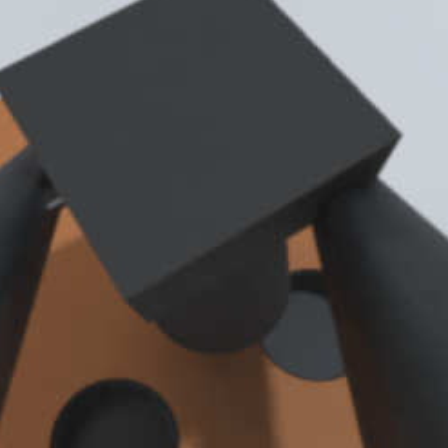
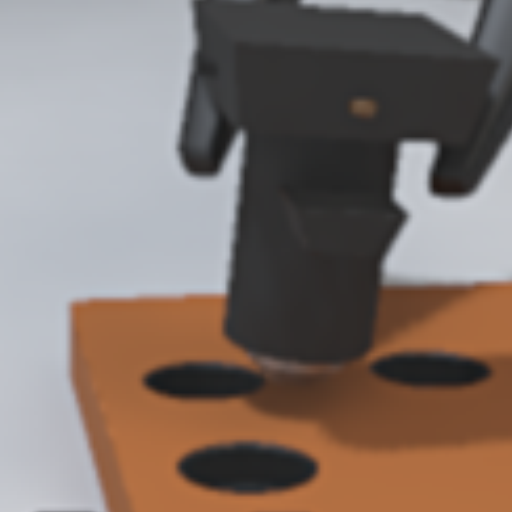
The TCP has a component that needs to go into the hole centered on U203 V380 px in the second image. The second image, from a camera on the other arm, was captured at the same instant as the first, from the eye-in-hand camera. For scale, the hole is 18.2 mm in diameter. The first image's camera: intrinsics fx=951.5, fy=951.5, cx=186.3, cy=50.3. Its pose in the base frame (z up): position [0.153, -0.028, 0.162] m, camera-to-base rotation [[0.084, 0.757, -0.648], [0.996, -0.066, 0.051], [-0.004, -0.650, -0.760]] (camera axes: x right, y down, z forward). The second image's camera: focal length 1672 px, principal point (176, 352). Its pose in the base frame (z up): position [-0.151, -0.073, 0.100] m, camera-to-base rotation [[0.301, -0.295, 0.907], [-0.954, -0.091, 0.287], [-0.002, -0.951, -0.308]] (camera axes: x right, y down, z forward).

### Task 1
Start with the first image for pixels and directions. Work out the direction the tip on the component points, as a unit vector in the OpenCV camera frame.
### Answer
[0.11, 0.65, 0.75]
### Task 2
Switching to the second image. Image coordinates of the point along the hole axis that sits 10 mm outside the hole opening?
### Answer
(203, 319)
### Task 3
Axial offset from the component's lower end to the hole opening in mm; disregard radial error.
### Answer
3.4 mm
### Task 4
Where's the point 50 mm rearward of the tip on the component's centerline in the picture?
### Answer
(334, 48)
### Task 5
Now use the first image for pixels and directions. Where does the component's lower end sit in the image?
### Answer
(220, 302)
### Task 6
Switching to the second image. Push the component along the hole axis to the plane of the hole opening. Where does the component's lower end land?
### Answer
(291, 396)
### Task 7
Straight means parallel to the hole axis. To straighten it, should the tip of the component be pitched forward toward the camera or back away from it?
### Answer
The tip should be pitched forward toward the camera.
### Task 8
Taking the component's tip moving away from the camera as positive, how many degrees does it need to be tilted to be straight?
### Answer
-2°
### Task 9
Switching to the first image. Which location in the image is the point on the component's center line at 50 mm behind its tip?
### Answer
(186, 119)
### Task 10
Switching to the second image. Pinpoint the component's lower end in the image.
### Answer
(292, 375)
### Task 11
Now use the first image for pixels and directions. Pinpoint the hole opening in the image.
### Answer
(313, 322)
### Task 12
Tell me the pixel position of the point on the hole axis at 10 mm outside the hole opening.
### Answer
(320, 294)
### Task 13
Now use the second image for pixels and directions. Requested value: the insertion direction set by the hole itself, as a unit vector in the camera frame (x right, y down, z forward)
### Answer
[0.00, 0.95, 0.31]
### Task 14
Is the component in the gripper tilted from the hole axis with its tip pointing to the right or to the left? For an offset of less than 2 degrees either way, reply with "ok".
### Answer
Left
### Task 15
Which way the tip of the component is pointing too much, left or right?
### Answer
It points too much to the left.
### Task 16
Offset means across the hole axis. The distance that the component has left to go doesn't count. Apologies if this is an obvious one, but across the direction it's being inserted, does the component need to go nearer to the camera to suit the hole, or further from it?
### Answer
further
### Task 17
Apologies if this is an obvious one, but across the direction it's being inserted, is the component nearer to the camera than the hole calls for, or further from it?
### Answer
nearer
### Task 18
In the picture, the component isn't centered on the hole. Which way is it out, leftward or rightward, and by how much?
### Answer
Rightward, 13.7 mm
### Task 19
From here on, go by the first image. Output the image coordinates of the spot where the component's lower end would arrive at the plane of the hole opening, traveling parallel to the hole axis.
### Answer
(220, 311)
